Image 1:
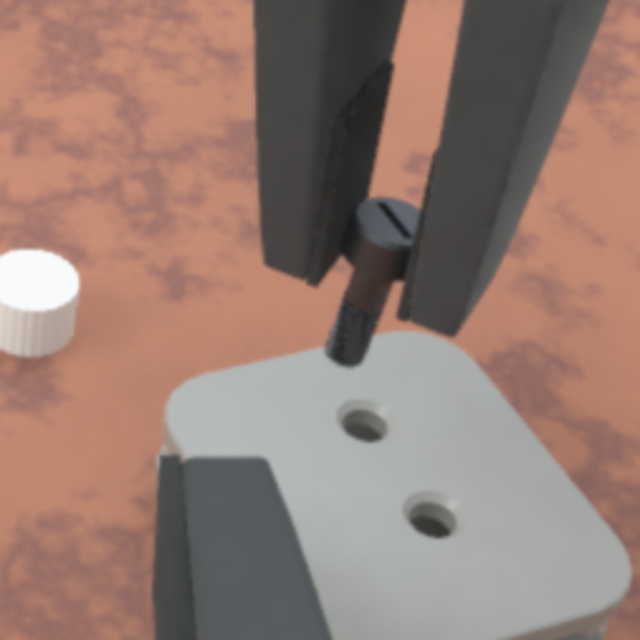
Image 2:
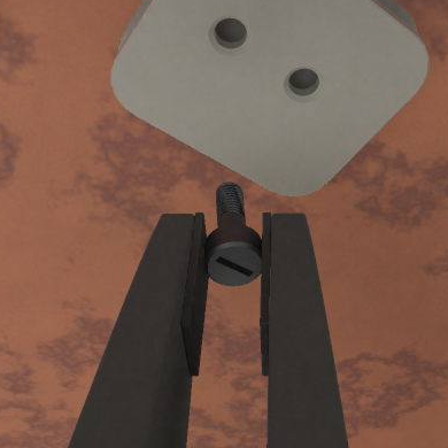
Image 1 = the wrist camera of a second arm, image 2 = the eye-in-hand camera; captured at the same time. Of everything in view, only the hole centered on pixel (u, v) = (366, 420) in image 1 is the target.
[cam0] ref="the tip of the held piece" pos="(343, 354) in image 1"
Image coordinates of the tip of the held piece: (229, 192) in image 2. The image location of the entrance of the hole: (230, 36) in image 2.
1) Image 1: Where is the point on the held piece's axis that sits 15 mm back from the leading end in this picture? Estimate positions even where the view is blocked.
(375, 272)
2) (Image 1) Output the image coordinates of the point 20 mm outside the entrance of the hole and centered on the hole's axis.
(393, 328)
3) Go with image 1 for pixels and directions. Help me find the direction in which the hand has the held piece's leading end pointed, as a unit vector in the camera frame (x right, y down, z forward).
[-0.16, 0.69, 0.71]
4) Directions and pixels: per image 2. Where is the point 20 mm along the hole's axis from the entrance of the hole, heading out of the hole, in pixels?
(228, 79)
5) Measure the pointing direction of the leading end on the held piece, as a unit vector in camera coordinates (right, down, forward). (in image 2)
[-0.11, -0.62, 0.78]
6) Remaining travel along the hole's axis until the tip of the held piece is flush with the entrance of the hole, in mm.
30.2 mm
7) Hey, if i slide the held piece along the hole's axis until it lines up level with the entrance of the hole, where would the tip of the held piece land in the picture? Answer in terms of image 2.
(231, 116)
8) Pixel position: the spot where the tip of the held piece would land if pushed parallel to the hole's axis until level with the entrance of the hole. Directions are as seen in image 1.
(305, 499)
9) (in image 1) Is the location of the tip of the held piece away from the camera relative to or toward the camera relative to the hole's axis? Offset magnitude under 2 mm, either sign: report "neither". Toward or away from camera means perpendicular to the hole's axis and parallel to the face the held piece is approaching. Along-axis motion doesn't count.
toward
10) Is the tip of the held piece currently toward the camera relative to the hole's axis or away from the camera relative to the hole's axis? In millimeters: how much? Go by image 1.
20.9 mm toward
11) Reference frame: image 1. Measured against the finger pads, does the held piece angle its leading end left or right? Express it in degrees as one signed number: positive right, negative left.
-6
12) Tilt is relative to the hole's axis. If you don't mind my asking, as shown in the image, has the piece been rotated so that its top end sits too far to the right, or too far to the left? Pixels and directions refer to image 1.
Its top end sits 4° too far to the right.
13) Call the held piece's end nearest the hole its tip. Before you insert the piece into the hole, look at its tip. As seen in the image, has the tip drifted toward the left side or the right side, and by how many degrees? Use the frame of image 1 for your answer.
The left side, 4 degrees
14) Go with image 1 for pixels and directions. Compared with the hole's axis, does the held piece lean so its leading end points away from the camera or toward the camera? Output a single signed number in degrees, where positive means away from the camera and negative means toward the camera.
-2
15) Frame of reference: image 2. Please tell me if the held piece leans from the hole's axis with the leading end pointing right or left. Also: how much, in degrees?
4° left
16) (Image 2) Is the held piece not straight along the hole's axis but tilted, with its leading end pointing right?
no
